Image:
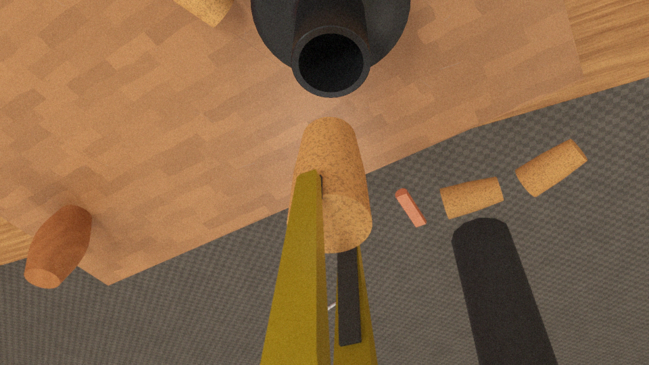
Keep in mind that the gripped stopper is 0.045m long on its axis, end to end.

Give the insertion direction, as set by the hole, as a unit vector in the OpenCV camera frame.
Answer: [0.01, -0.68, 0.73]

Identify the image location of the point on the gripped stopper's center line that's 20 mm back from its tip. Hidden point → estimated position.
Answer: (329, 173)

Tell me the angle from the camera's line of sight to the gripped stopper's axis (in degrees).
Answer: 36 degrees

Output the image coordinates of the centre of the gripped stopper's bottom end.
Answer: (329, 139)

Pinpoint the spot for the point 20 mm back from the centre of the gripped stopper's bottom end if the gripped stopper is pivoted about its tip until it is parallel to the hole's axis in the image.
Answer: (329, 174)

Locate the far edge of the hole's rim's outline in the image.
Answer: (331, 92)

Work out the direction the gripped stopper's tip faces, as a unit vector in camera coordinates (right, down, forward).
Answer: [0.00, -0.67, 0.75]

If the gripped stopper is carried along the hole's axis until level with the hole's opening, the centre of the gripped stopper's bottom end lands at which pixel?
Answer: (328, 100)

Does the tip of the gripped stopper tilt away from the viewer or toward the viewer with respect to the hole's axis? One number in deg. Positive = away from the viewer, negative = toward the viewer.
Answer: 1

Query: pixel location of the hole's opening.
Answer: (330, 64)

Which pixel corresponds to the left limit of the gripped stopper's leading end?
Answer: (302, 139)

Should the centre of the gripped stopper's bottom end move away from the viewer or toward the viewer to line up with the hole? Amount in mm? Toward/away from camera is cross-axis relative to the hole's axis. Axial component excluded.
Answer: toward, 16.9 mm

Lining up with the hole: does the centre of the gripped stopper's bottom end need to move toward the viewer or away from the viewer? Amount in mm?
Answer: toward, 16.9 mm
